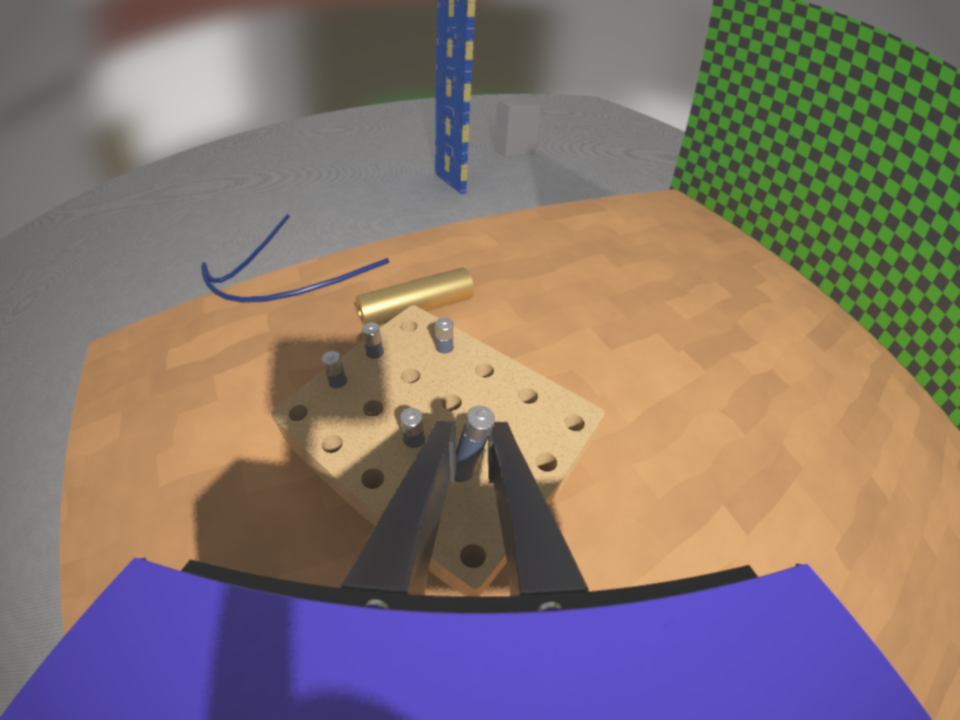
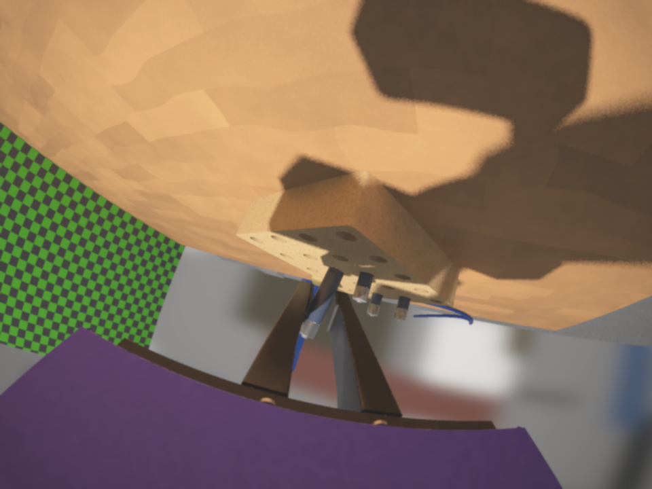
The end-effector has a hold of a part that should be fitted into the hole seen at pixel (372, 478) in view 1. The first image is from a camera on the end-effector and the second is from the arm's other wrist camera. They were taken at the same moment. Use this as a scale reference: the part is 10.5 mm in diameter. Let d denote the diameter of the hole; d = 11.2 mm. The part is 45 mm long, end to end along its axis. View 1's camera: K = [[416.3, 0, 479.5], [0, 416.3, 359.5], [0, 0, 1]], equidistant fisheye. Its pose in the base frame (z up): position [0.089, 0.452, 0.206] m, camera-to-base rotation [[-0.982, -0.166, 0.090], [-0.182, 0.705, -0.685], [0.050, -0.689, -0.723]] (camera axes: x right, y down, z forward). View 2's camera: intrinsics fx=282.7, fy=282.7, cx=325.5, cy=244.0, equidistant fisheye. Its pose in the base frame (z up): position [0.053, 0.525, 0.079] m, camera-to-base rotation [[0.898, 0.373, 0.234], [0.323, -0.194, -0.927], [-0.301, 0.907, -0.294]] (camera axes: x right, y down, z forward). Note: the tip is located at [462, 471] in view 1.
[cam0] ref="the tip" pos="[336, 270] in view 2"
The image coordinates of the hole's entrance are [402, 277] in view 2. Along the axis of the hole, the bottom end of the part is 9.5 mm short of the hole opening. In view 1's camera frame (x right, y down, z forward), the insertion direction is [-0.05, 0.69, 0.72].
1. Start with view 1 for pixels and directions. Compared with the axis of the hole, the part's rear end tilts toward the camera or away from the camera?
Toward
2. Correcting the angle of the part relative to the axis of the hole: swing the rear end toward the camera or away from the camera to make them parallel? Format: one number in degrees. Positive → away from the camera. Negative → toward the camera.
3
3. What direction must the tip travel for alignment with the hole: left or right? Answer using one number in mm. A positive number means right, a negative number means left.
-41.4
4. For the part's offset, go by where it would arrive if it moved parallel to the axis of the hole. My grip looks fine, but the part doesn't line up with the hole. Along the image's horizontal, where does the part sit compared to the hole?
To the right of it.
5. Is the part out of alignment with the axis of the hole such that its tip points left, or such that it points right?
Left
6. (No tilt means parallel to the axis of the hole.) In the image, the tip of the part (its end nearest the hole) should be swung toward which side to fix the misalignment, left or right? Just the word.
right
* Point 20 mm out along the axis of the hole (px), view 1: [365, 457]
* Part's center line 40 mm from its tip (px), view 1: [479, 422]
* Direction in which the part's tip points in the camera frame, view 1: [-0.19, 0.67, 0.72]
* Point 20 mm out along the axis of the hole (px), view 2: [395, 306]
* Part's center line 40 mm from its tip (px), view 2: [307, 329]
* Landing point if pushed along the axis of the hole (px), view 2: [341, 256]
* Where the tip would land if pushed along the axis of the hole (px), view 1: [462, 480]
